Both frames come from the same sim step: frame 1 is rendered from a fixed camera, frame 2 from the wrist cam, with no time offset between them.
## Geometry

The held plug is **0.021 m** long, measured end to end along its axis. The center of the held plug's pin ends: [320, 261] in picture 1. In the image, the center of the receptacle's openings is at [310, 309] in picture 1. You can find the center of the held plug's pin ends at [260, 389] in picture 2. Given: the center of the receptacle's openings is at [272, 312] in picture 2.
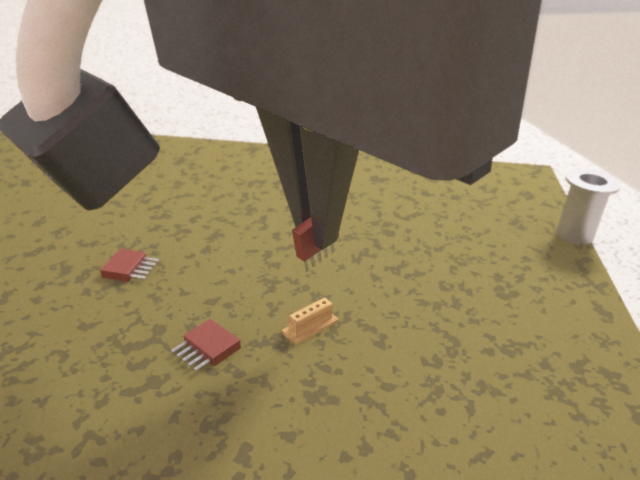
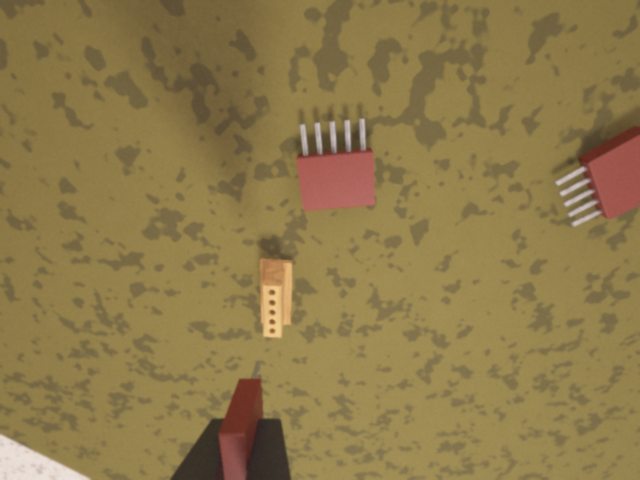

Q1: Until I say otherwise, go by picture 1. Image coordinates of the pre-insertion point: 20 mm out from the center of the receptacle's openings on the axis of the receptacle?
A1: [311, 269]

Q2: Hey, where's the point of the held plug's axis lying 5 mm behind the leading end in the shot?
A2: [318, 251]

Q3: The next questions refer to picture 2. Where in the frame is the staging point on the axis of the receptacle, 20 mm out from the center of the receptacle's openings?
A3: [259, 369]

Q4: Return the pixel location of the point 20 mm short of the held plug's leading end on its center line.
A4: [237, 470]

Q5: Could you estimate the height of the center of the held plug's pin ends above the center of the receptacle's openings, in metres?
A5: 0.0219 m

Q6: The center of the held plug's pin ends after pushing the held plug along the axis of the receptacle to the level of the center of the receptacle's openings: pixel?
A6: [273, 324]

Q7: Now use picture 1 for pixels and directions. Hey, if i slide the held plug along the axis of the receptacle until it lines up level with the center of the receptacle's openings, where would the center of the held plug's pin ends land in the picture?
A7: [318, 304]

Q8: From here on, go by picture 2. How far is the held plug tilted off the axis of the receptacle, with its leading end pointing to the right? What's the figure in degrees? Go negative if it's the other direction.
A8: +3

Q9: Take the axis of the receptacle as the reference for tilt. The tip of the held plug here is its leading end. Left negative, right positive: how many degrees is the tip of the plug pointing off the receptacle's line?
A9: 3°

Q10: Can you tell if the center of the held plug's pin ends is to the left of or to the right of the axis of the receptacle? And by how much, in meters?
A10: right, 0.0011 m

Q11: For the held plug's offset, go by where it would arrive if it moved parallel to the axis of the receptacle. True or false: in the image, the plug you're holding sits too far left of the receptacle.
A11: False

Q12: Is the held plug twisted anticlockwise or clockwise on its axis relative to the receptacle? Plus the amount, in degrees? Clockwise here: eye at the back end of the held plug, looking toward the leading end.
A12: anticlockwise, 4 degrees

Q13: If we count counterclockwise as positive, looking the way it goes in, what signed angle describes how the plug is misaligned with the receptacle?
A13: 4°

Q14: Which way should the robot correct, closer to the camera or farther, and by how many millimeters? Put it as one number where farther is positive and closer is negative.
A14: -4.3 mm

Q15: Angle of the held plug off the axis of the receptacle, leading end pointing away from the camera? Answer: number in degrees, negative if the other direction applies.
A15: +10

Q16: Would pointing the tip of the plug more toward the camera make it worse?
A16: No
